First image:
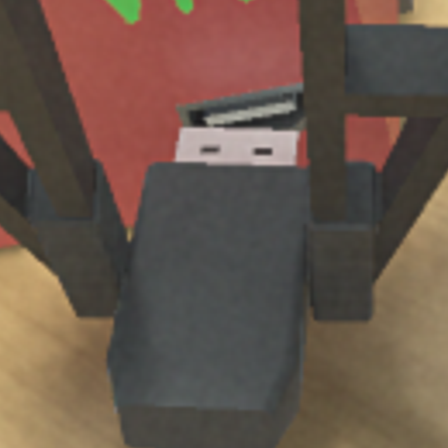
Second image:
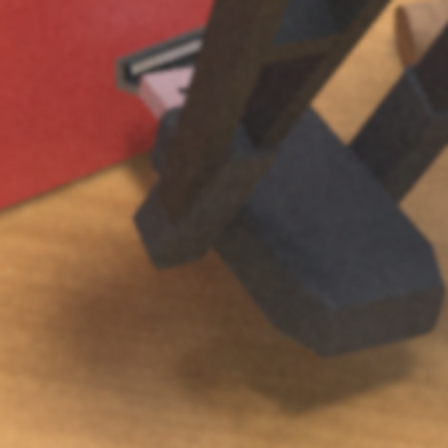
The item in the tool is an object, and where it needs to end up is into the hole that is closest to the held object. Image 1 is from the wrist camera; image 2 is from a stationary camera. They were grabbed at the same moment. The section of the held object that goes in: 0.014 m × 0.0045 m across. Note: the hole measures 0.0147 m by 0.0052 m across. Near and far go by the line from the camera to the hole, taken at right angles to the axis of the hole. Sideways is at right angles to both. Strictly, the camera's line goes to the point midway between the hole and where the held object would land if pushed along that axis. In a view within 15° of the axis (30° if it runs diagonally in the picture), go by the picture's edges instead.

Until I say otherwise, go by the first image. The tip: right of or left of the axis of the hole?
left

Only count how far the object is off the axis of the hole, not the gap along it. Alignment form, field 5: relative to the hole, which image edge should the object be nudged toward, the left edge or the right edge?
Right edge

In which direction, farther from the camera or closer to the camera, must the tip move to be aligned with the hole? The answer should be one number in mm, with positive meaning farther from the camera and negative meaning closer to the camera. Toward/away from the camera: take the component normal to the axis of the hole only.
-0.2

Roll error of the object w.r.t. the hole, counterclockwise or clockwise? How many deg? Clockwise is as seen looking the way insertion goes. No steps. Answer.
clockwise, 13 deg

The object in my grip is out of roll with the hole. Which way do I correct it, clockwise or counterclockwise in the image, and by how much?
Counterclockwise, by 13°.
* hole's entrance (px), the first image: (249, 117)
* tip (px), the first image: (241, 142)
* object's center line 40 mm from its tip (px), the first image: (203, 391)
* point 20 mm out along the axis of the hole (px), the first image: (239, 230)
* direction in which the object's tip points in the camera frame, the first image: [0.05, -0.80, 0.59]
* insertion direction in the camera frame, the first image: [0.01, -0.81, 0.58]
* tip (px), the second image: (188, 81)
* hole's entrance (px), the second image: (175, 58)
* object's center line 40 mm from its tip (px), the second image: (358, 291)
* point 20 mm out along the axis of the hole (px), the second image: (259, 156)
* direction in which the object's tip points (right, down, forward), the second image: [-0.49, -0.46, 0.74]
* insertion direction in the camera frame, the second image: [-0.52, -0.47, 0.72]
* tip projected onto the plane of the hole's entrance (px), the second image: (169, 60)
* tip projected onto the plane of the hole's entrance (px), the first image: (243, 118)

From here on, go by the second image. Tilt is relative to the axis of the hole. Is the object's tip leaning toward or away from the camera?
It's leaning away from the camera.

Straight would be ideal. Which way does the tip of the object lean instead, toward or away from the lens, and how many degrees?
Away from the lens, 2°

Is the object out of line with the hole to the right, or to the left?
left

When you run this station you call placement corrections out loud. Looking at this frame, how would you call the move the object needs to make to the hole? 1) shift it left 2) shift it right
2
